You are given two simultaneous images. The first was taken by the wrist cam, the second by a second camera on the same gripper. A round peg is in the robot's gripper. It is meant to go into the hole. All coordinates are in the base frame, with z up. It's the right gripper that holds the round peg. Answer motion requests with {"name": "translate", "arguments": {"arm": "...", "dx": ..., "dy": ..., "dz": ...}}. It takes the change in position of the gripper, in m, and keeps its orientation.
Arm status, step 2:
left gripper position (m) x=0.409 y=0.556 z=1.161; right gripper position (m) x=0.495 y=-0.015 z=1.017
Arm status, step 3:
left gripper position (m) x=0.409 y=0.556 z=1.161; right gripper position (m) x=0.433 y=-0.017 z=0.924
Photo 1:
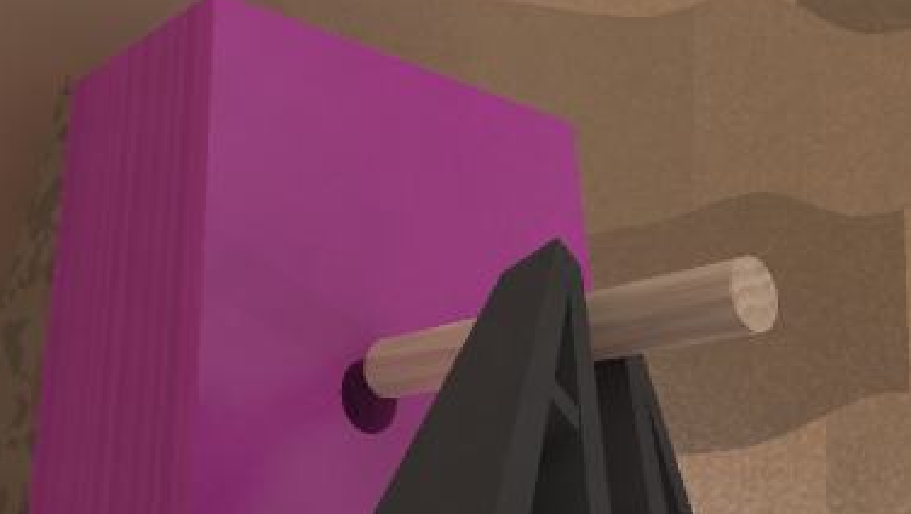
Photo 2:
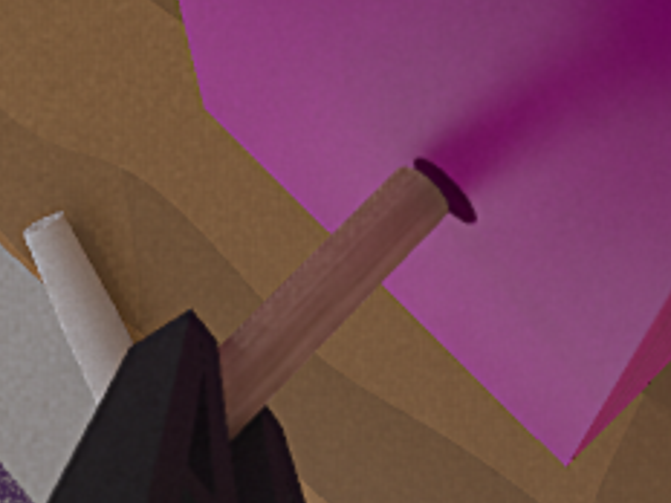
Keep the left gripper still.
{"name": "translate", "arguments": {"arm": "left", "dx": 0.000, "dy": 0.000, "dz": 0.000}}
